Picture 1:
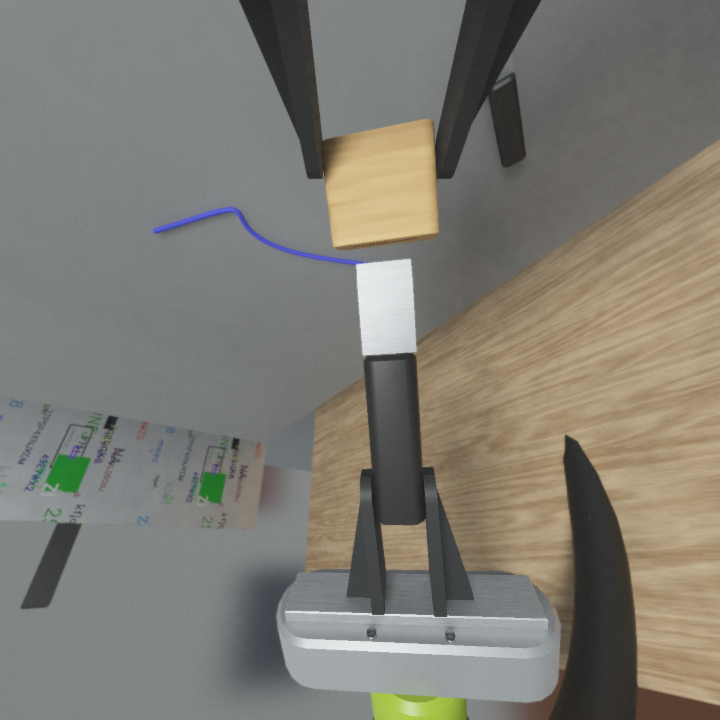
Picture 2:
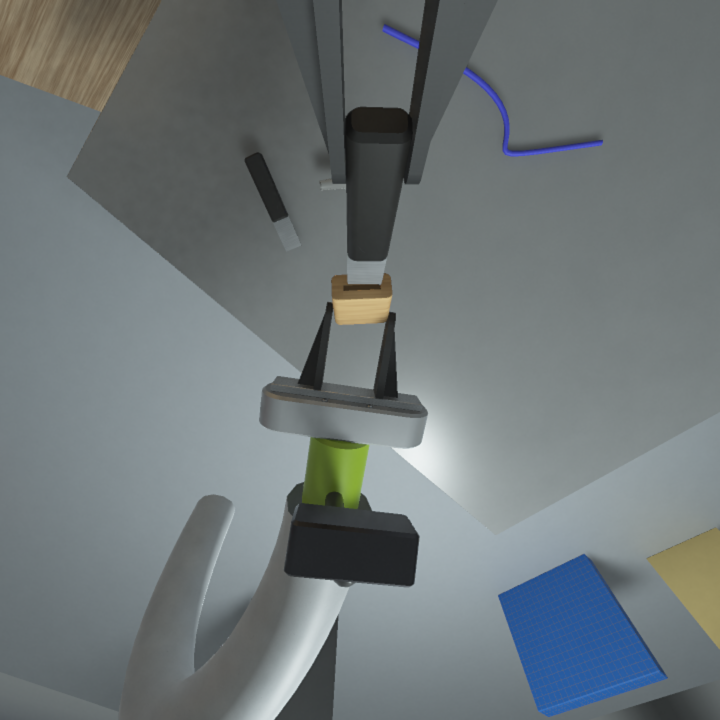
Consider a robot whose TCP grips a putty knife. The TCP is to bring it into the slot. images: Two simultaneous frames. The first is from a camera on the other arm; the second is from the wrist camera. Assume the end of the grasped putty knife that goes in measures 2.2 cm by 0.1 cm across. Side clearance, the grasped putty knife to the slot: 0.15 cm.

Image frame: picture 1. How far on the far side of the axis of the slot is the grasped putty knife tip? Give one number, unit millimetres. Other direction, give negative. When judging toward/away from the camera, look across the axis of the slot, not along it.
-2.0

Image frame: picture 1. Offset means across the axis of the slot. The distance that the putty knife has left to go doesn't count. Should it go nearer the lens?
No

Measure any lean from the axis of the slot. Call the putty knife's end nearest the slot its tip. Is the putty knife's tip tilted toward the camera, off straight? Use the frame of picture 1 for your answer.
No.

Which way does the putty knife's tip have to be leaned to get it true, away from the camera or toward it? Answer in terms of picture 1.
Toward

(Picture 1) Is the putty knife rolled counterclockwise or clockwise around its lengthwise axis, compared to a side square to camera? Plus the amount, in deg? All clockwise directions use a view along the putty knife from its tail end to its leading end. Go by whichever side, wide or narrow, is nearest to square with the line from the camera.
Counterclockwise, 2°

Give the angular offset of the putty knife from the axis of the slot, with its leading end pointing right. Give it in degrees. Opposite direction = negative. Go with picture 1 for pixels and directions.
1
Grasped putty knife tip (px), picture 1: [383, 261]
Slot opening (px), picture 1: [385, 242]
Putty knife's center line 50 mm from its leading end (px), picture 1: [391, 384]
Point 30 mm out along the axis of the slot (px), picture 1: [391, 317]
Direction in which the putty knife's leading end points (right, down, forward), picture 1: [-0.08, -0.99, -0.13]
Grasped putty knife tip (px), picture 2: [364, 283]
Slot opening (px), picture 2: [362, 287]
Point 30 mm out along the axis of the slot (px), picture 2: [362, 258]
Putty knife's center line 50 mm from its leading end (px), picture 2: [368, 236]
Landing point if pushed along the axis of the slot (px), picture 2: [364, 289]
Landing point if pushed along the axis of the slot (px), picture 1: [381, 242]
